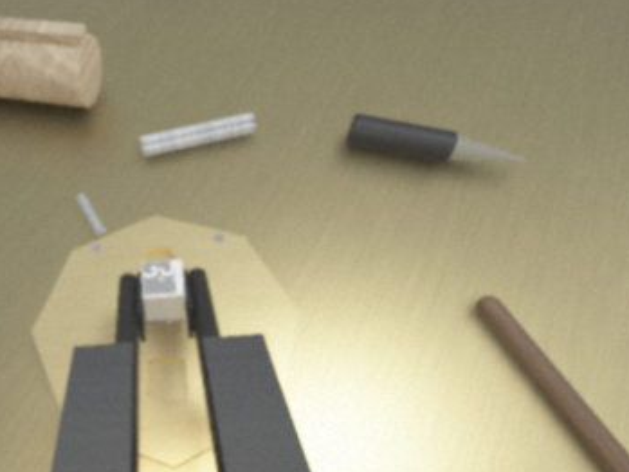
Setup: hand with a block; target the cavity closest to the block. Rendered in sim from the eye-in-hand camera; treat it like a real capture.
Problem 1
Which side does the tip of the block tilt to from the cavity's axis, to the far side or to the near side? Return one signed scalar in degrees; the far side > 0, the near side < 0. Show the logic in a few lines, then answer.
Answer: If it were straight, the block would be seen about 26° from end-on
It's seen about 26° from end-on
Its upper end leans 26 - 26 = 0°
=> 0
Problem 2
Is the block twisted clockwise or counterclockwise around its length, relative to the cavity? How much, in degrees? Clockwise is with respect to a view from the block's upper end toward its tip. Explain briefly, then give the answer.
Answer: Across its tip, its midline runs from [148, 308] to [181, 306]
Matched to the cavity, that would run from [148, 308] to [181, 306]
So it's rolled about 0°
=> 0°
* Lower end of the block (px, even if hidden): [164, 307]
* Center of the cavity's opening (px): [162, 316]
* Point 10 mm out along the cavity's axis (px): [161, 306]
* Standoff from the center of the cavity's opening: 10.2 mm
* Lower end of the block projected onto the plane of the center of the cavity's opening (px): [165, 317]
